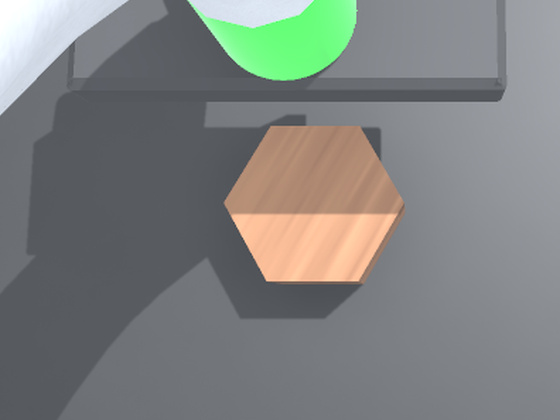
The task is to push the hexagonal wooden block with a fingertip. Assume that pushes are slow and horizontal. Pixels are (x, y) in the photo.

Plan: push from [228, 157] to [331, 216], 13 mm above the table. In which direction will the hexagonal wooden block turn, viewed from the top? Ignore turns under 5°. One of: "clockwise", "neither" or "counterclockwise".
neither

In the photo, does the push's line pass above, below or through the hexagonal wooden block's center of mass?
Through it

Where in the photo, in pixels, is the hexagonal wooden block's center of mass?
[319, 207]

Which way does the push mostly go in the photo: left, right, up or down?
right
